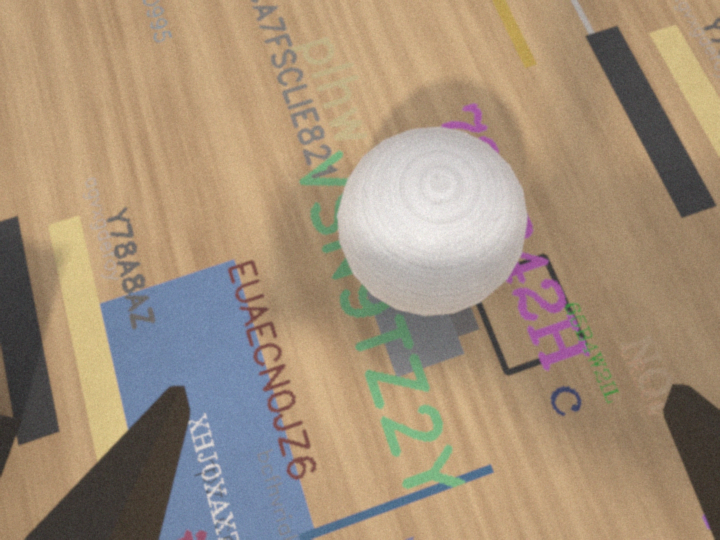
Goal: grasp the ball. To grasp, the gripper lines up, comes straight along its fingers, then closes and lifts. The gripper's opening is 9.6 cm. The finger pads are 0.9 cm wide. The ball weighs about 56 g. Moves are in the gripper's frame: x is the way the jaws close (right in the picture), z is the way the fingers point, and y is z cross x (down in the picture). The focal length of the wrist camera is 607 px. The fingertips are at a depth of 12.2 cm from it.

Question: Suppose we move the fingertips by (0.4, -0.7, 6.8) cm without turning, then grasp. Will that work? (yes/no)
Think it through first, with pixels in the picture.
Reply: Open fingertips: (257, 208) and (592, 205)
Their height above the table: 3.9 cm
Way in: clear.
The fingers overlap it by 2.1 cm from their tips.
Width at the pads: 5.2 cm
Once gripped, the pads press on it about 10° from head-on.
Weight: about 56 g
Center of mass: (430, 222)
The pads can hold that.
Answer: yes
